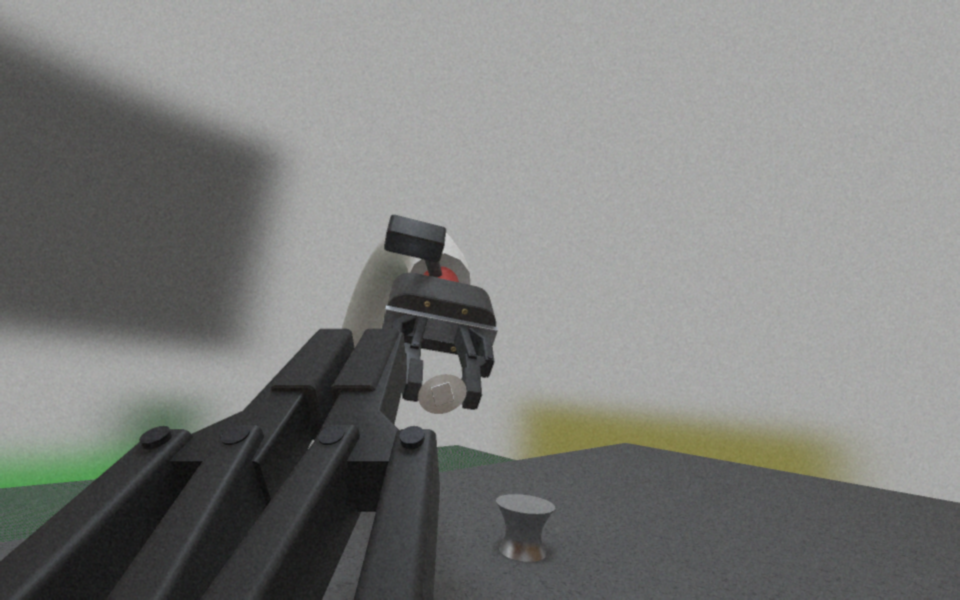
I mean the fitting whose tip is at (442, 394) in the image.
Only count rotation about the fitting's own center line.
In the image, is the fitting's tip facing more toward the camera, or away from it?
Toward
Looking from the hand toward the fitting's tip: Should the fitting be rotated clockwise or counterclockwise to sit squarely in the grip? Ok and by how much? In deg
25.6° counterclockwise
